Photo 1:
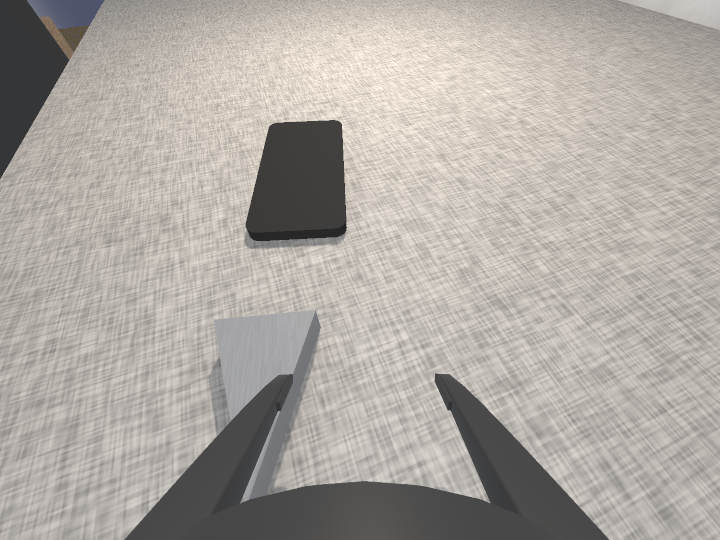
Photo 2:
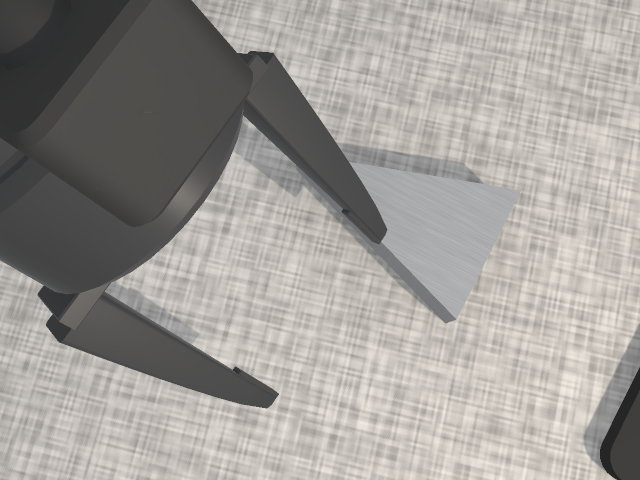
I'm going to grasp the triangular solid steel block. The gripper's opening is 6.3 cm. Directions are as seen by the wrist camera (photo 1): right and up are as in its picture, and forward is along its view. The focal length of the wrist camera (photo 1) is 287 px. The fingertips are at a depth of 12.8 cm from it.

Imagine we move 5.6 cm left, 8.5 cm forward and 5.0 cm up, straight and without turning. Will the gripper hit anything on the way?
Yes.

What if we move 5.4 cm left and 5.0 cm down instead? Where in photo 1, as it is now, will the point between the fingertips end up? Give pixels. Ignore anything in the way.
(241, 489)

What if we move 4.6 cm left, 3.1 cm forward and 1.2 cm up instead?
(279, 334)

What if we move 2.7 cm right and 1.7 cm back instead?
(435, 394)
